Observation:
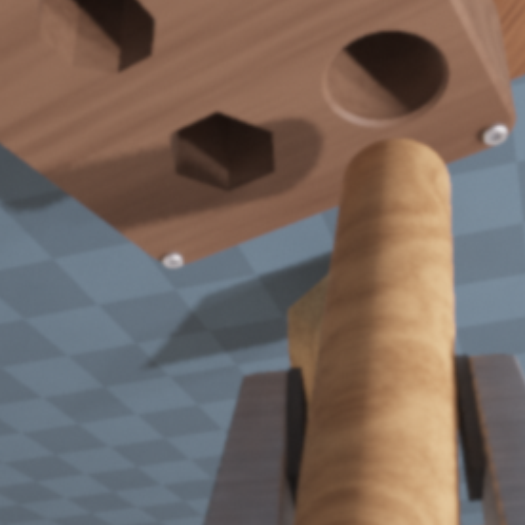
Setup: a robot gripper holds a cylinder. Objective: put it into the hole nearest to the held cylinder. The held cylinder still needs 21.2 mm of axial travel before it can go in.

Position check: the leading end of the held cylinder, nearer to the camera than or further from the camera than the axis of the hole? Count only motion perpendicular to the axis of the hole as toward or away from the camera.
further
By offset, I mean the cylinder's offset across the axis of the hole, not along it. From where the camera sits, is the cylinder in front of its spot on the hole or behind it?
behind
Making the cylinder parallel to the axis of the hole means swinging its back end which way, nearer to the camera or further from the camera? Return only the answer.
further
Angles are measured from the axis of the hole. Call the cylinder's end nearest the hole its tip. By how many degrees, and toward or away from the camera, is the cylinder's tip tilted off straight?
21.4 degrees, away from the camera.
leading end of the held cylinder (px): [395, 188]
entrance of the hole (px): [385, 81]
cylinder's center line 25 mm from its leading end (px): [391, 262]
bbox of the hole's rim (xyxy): [327, 34, 444, 123]
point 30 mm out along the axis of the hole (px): [396, 204]
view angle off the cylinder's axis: 30.1°
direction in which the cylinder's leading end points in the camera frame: [0.09, -0.69, 0.72]
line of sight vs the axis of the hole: 44.7°
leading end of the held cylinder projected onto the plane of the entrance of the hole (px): [387, 105]
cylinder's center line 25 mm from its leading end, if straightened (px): [405, 298]
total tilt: 21.9°
